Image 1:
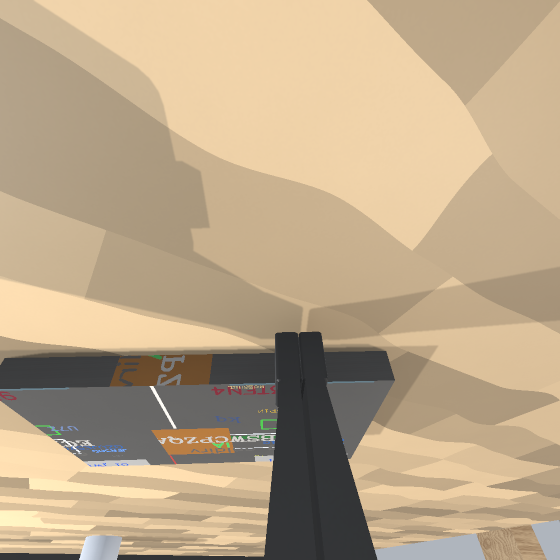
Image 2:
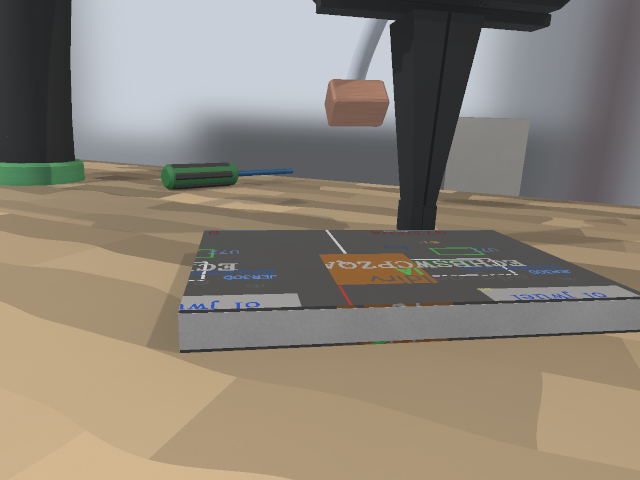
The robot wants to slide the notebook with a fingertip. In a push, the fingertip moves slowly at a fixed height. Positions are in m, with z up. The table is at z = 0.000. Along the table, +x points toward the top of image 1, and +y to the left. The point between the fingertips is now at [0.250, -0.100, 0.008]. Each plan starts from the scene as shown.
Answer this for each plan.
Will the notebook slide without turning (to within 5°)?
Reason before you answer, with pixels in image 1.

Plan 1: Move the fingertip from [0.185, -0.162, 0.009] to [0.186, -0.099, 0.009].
Center of mass: [213, 418]
Path: [415, 416] to [289, 420]
Looking along the push, its line passes 0.001 m right of the center of mass.
That leaves almost no lever to turn it.
Answer: Yes

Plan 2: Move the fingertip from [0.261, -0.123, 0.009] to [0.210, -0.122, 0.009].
Center of mass: [213, 418]
Path: [366, 329] to [342, 397]
Looking along the push, its line passes 0.060 m left of the center of mass.
Pushing on the left turns it clockwise.
Answer: No

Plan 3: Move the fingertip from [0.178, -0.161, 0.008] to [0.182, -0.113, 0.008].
Center of mass: [213, 418]
Path: [409, 421] to [317, 421]
The line of the push goes through the center of mass.
That leaves almost no lever to turn it.
Answer: Yes

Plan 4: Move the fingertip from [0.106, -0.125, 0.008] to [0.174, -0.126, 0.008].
Center of mass: [213, 418]
Path: [325, 464] to [340, 426]
Looking along the push, its line passes 0.065 m right of the center of mass.
Pushing on the right turns it counterclockwise.
Answer: No

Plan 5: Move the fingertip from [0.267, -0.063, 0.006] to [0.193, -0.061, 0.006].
Center of mass: [213, 418]
Path: [180, 316] to [211, 412]
The line of the push goes through the center of mass.
That leaves almost no lever to turn it.
Answer: Yes

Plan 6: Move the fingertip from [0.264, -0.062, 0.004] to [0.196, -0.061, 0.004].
Center of mass: [213, 418]
Path: [181, 317] to [209, 405]
Looking along the push, its line passes 0.001 m right of the center of mass.
That leaves almost no lever to turn it.
Answer: Yes

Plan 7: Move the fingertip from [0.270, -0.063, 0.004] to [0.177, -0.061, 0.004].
Center of mass: [213, 418]
Path: [180, 305] to [215, 420]
The line of the push goes through the center of mass.
That leaves almost no lever to turn it.
Answer: Yes

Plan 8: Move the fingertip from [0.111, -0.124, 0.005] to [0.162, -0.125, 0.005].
Center of mass: [213, 418]
Path: [324, 457] to [335, 428]
Looking along the push, its line passes 0.064 m right of the center of mass.
Pushing on the right turns it counterclockwise.
Answer: No
